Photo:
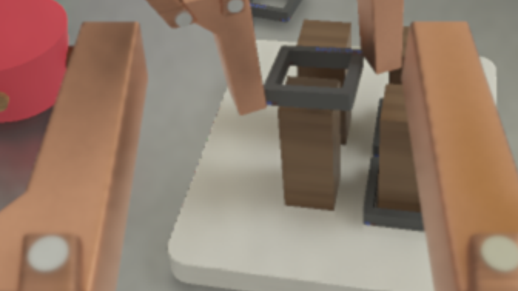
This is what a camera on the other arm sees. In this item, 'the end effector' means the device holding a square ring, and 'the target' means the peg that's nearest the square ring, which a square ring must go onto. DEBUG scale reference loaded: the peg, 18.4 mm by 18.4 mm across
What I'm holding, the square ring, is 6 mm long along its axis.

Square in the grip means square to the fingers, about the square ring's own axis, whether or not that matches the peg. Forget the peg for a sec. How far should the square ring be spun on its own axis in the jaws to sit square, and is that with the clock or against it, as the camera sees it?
30 degrees against the clock

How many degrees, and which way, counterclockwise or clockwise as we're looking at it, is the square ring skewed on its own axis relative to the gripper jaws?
30 degrees clockwise

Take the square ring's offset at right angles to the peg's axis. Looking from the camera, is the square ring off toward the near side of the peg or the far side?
Near side

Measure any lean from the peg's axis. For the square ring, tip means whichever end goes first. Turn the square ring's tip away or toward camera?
away

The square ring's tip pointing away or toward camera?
toward

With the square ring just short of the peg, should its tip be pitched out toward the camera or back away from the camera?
Back away from the camera

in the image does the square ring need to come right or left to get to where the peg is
left
